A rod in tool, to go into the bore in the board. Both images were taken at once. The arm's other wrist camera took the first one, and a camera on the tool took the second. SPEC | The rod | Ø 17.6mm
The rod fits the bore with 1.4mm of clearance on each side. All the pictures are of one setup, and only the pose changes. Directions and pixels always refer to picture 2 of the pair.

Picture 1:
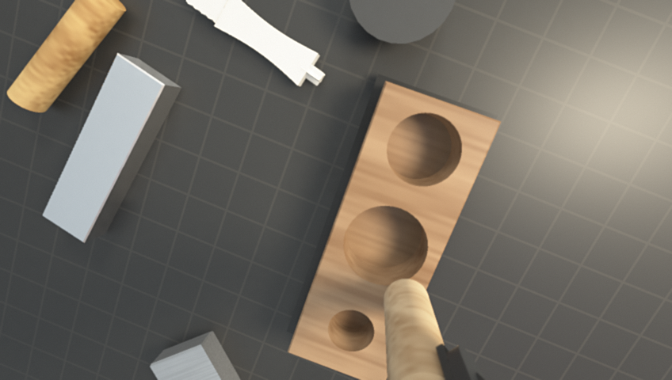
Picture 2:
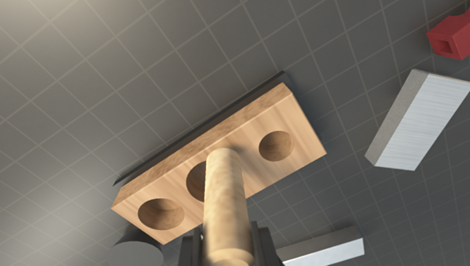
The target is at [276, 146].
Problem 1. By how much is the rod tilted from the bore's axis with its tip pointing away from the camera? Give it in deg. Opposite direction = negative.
-3

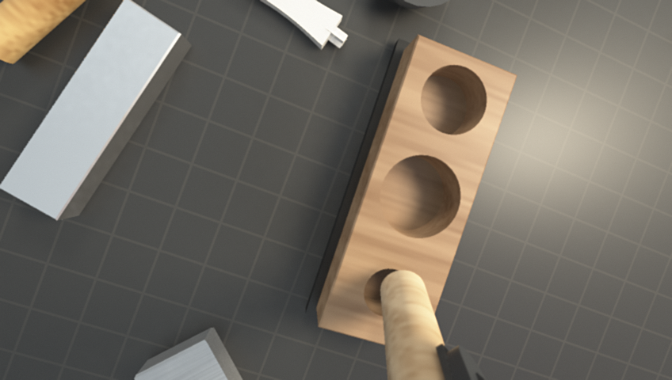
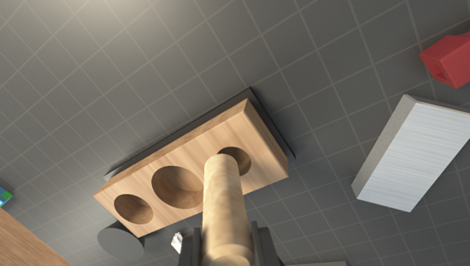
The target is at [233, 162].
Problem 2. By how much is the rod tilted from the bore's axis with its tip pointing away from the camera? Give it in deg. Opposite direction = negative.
5
